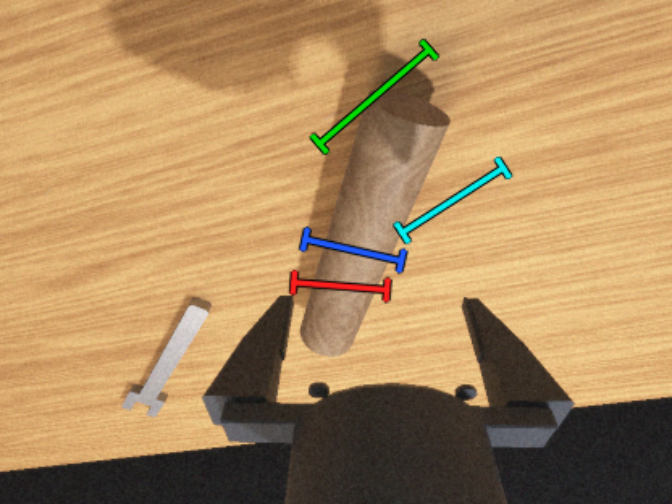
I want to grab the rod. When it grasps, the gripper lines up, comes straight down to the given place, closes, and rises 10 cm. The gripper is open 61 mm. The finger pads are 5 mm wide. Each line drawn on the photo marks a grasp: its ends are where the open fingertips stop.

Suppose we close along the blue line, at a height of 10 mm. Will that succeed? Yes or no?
Yes
